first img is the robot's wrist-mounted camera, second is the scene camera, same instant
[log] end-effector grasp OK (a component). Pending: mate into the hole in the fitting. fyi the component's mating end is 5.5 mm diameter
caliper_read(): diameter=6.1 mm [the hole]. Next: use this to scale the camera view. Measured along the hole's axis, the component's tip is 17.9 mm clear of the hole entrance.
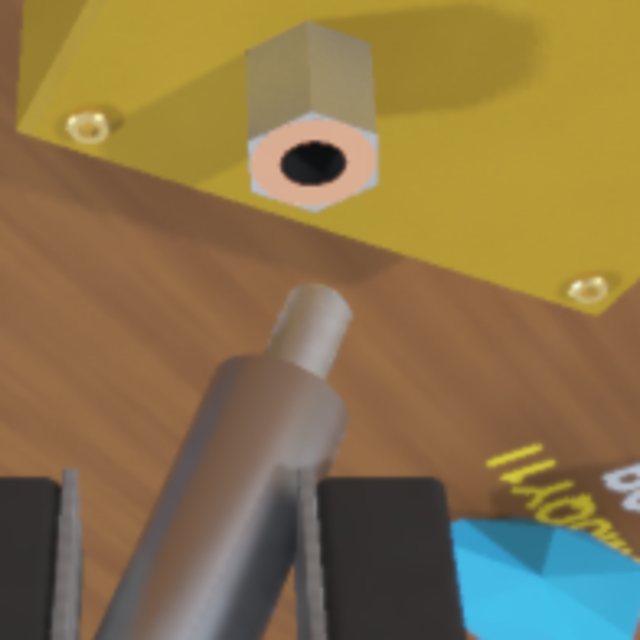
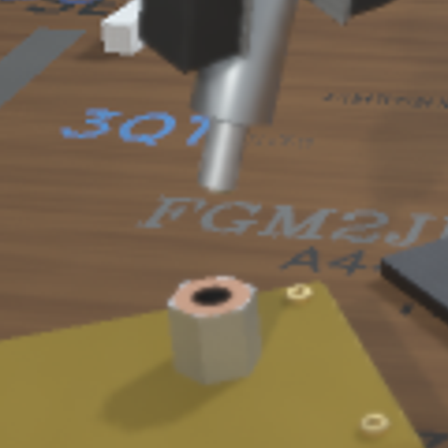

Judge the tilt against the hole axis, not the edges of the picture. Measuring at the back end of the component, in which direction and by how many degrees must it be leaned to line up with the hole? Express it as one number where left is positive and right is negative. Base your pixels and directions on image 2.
+17°
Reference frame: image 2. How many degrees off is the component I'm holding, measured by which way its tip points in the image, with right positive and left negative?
-17°
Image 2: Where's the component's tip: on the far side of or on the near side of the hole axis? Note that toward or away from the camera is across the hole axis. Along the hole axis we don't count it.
Near side
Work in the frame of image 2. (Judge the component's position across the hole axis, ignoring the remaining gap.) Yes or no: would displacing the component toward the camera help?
No
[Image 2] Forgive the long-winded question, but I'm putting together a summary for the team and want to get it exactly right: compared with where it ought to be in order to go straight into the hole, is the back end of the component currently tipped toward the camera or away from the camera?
Away
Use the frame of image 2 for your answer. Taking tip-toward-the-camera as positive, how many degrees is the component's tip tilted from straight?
12 degrees
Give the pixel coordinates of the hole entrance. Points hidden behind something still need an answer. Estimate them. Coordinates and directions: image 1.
x=313, y=163
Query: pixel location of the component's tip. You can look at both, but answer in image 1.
x=322, y=299
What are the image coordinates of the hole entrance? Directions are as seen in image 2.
x=212, y=296
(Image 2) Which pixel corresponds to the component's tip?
x=215, y=191
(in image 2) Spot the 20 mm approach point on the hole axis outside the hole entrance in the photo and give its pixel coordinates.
x=199, y=171
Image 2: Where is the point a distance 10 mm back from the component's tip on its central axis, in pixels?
x=229, y=121
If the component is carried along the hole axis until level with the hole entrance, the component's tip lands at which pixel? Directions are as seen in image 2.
x=226, y=303
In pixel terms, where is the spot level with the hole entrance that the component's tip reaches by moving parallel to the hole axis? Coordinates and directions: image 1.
x=315, y=138
